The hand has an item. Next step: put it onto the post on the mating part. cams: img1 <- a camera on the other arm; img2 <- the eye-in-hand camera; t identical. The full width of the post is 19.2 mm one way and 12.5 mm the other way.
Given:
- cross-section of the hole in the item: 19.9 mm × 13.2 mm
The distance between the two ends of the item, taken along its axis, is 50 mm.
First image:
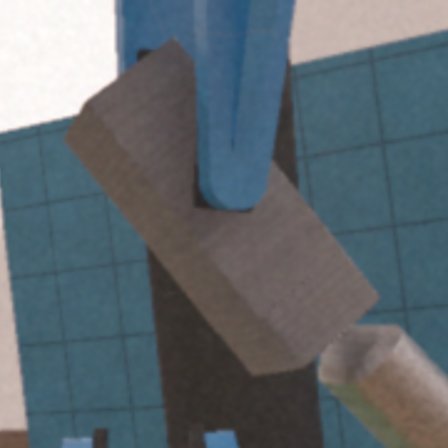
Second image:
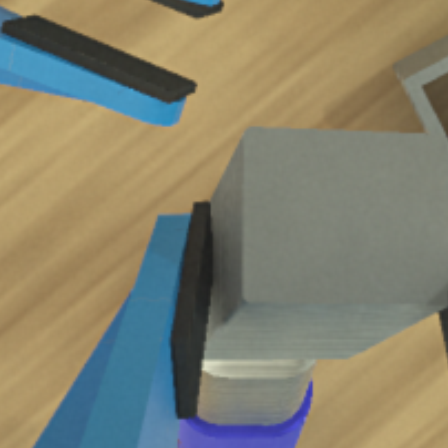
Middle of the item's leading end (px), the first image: [314, 339]
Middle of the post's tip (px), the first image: [350, 345]
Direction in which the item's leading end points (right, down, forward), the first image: [0.62, 0.78, 0.02]
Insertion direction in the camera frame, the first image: [0.69, 0.71, 0.16]
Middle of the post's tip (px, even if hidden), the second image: [255, 328]
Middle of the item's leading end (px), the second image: [268, 296]
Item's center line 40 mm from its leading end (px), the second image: [329, 234]
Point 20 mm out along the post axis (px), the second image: [263, 282]
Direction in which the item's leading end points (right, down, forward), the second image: [-0.23, 0.40, 0.89]
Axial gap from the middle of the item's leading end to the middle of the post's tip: 4.5 mm
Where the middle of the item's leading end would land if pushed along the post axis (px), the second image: [266, 306]
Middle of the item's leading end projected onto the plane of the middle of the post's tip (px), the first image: [333, 359]

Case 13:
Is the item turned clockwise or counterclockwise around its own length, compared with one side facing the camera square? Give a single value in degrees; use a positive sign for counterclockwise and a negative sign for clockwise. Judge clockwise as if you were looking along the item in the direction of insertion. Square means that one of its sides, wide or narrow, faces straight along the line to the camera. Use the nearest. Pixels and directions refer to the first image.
20

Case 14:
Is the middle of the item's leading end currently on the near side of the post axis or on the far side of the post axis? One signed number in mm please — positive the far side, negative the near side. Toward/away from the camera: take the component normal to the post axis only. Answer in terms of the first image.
0.5

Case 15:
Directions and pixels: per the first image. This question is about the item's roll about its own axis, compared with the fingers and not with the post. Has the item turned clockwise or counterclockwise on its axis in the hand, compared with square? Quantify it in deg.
Clockwise, 1 deg

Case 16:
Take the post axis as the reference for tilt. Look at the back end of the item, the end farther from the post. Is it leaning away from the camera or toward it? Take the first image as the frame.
Away

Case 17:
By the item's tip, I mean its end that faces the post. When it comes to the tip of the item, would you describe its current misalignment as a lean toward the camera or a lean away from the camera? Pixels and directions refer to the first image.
Toward

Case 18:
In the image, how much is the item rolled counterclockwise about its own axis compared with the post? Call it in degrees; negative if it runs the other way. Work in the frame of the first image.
2

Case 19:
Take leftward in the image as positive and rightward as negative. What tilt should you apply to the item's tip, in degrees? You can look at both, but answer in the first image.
-6°

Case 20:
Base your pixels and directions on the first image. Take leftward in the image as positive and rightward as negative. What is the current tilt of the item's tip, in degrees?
6°

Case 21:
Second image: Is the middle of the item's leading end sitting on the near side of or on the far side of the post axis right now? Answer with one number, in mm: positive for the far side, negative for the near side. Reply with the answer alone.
3.3

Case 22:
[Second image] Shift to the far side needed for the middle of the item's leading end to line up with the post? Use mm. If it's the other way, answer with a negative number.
-3.3

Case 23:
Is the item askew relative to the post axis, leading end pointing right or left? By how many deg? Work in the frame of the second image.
Left, 7 deg

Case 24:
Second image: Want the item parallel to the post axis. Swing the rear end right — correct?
No
